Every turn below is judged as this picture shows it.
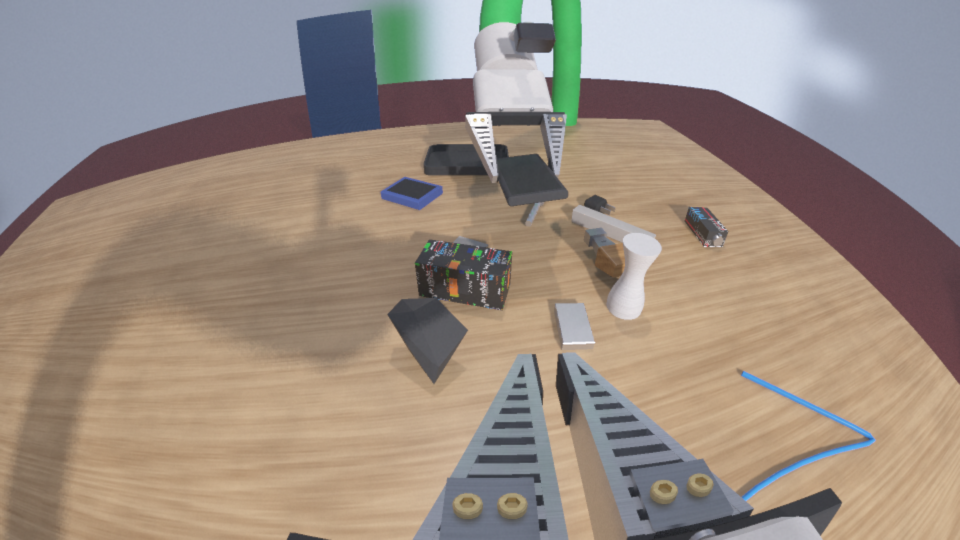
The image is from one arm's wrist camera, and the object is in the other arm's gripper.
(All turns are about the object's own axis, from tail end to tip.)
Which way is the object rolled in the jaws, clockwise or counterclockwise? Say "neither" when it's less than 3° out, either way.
Counterclockwise
